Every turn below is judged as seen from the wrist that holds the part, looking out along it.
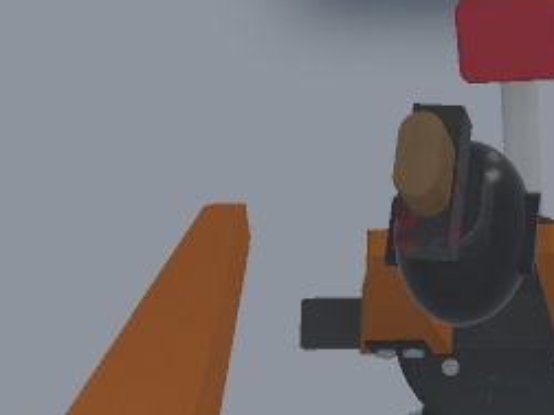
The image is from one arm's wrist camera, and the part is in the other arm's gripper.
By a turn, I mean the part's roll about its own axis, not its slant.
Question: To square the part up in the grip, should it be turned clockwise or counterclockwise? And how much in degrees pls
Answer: clockwise, 6°
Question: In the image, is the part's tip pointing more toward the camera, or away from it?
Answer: toward
